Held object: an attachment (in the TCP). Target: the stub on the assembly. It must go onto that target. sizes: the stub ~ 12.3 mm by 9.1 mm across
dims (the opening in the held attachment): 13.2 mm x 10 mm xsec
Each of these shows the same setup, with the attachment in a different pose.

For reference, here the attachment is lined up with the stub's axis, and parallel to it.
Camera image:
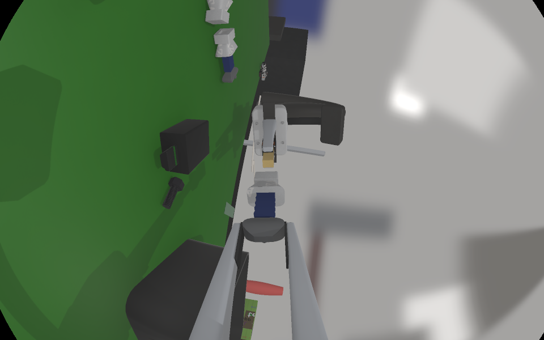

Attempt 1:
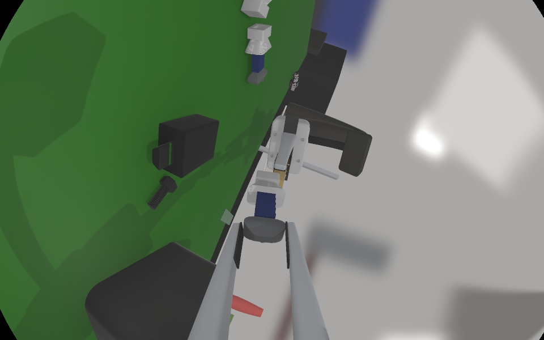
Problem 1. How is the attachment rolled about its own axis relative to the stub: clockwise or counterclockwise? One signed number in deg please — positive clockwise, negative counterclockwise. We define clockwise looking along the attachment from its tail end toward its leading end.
2
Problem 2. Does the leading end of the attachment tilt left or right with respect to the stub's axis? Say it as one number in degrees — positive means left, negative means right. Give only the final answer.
10
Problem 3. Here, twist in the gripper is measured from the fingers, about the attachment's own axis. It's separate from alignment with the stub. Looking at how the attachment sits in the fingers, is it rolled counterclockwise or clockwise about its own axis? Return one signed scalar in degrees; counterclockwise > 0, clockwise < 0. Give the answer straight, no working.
-11
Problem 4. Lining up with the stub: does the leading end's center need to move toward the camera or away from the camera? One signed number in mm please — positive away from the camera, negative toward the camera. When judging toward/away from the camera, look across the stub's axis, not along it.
1.9
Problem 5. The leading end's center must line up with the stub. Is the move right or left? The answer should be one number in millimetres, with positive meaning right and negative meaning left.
10.1

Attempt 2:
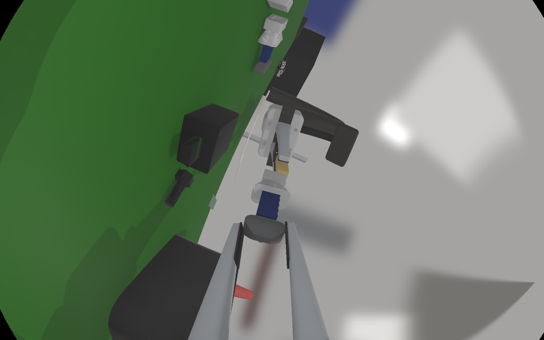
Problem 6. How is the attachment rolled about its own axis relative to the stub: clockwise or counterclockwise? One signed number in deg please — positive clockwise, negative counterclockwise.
0
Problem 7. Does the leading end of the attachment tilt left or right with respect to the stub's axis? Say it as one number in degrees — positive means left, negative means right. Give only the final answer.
-5
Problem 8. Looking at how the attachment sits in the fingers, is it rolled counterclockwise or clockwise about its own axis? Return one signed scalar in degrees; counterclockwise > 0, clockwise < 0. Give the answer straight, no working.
-16
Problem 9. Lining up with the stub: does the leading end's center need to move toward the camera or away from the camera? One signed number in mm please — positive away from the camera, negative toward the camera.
3.9
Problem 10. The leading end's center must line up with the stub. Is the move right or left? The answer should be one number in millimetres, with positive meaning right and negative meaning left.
8.3

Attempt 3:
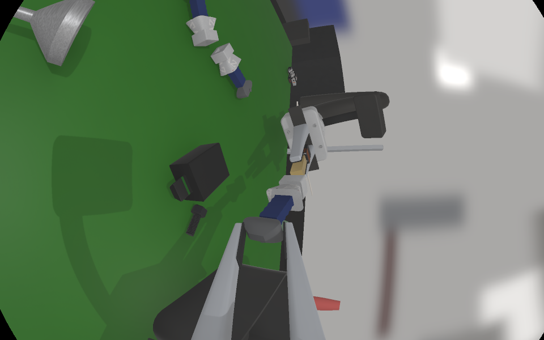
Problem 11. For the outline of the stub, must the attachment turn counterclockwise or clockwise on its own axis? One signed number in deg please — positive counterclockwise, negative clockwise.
6
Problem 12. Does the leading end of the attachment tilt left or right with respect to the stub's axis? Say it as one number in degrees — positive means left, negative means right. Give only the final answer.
-13
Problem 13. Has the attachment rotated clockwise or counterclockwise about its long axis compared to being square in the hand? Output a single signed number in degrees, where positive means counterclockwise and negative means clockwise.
12
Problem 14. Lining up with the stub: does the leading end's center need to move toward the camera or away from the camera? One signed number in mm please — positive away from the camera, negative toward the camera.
-1.5
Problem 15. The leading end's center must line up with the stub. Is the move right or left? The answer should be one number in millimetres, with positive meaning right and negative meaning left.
-0.8

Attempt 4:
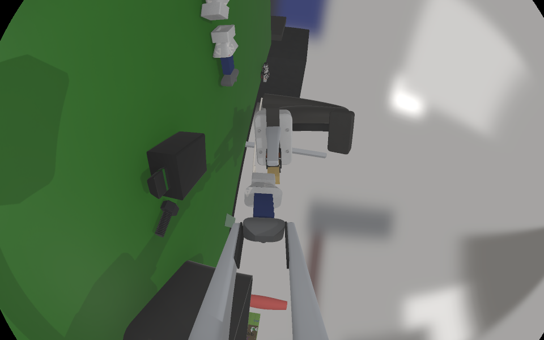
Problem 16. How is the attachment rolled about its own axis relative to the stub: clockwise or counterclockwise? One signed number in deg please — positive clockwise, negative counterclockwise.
8
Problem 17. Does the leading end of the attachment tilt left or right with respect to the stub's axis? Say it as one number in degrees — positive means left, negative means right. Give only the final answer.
3
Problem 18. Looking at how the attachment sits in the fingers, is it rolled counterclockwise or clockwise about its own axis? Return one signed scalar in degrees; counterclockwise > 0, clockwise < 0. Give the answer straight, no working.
-8
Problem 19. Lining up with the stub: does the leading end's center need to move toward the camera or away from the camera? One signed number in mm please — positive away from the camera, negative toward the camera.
0.7
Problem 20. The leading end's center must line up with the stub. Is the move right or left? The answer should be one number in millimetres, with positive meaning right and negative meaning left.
10.3

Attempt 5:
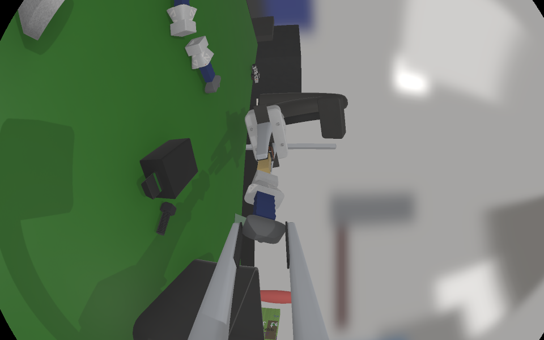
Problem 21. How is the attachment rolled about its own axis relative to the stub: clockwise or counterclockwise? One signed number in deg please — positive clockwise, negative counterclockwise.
34
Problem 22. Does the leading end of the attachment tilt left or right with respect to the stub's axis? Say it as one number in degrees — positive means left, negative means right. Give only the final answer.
2
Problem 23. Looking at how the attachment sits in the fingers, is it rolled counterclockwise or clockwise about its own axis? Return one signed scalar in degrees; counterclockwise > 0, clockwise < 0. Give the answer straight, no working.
-24
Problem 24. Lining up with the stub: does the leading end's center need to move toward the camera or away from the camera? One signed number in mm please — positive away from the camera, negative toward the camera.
-0.8
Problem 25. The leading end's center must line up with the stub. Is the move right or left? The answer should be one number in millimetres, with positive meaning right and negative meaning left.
-1.5
